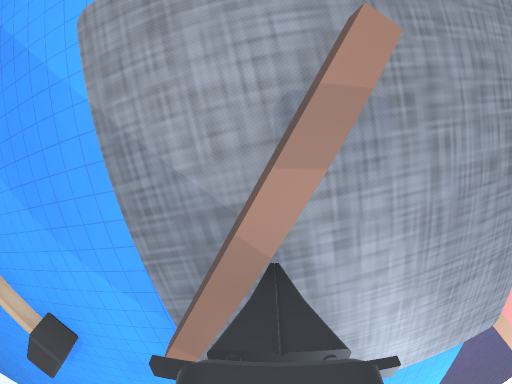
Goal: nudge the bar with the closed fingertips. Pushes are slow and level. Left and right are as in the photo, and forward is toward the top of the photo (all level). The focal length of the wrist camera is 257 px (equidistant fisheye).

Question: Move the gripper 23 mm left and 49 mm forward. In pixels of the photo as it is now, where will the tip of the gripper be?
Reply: (233, 199)

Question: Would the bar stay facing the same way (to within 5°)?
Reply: Yes.

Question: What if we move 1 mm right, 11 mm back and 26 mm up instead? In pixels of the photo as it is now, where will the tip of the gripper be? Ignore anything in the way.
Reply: (275, 316)
